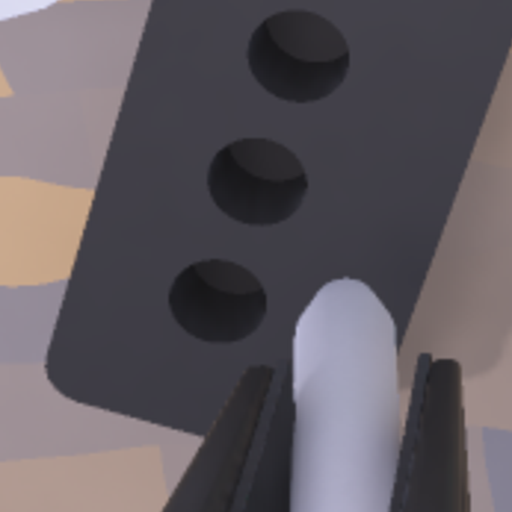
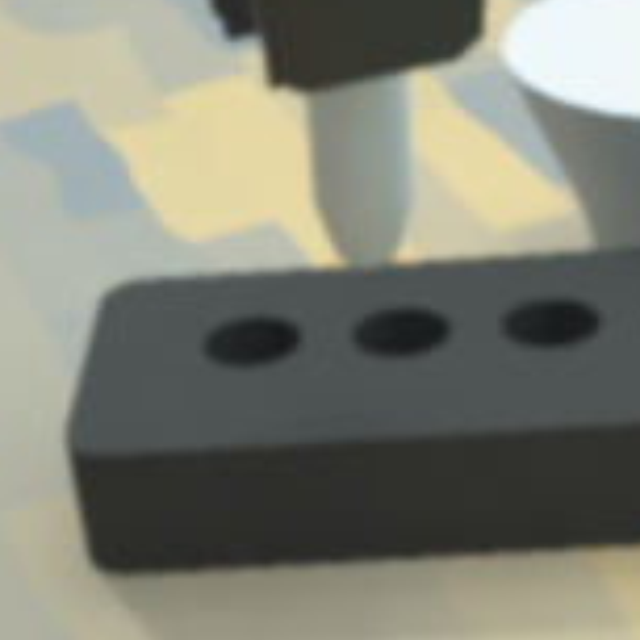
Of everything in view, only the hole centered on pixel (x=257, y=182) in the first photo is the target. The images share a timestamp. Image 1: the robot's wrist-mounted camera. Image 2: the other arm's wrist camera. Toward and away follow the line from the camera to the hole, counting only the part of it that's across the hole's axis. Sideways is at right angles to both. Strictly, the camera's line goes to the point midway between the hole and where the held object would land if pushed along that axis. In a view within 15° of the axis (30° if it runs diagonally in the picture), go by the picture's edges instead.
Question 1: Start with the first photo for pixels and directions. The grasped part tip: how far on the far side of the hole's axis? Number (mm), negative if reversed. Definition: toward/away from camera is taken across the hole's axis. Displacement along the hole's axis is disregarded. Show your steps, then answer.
The first photo: tip at [344, 305], hole at [257, 182]
The second photo: tip at [367, 247], hole at [400, 332]
Let g be the gap along the axis, d the offset away from the first photo's camera, and s the offset to the right in the first photo
s ≈ 12.0 mm
In the first photo it looks 8.3 mm out along the axis: 0.47 g + 0.88 d - 0.05 s = 8.3
In the second photo it looks 7.8 mm out along the axis: 0.87 g + 0.02 d - 0.49 s = 7.8
Solving: g = 15.7 mm, d = 1.7 mm
Answer: +1.7
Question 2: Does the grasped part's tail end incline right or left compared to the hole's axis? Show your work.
Tip at [344, 305]
30 mm back along its center line: [347, 490]
If it were straight, that would be at [295, 489]
The difference has a component of 49.8 px right
At about 12.26 px/mm, that's 49.8 / 12.26 = 4.1 mm
Its tail end leans asin(4.1 / 30) = 8° that way, so its tip points left
Answer: Right
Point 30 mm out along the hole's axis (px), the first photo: [196, 333]
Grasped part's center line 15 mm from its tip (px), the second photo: [358, 103]
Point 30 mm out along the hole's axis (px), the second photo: [375, 45]
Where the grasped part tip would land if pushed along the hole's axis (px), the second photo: [381, 395]
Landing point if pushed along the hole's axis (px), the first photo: [365, 230]
